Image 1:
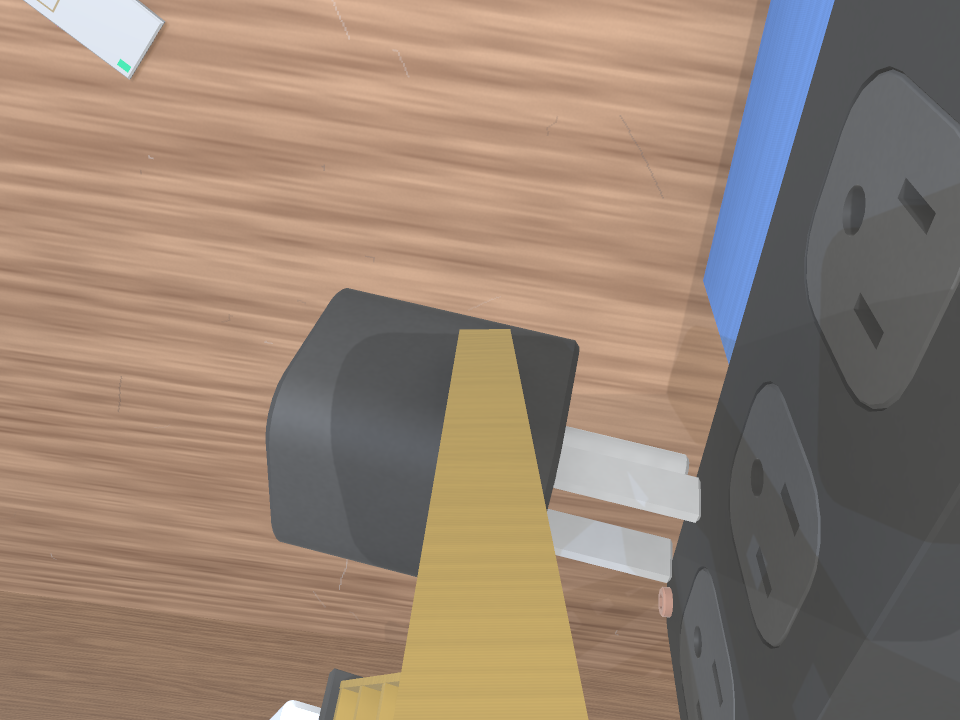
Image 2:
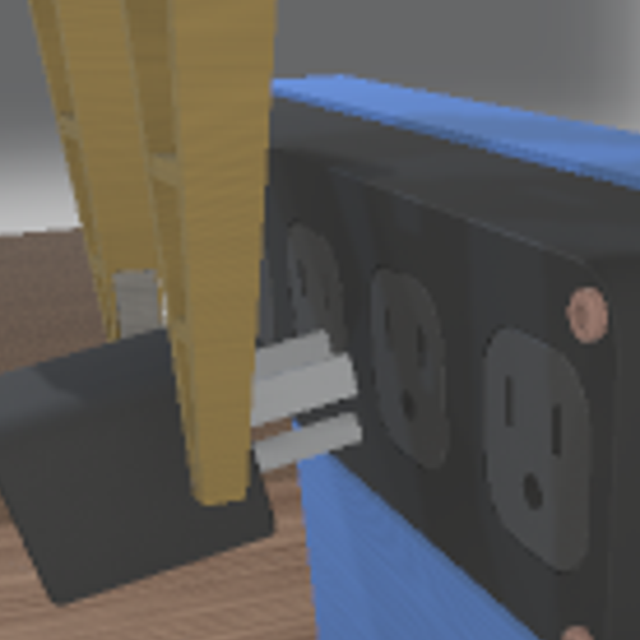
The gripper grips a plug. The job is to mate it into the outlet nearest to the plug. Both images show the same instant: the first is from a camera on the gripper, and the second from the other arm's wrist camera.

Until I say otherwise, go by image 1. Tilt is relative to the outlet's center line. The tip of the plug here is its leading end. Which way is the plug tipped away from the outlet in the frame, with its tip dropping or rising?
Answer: dropping

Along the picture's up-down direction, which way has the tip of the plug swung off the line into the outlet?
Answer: Downward

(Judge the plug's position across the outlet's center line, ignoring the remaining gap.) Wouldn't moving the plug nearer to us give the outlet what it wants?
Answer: Yes

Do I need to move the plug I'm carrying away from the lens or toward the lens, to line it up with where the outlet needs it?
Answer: I need to move it toward the lens.
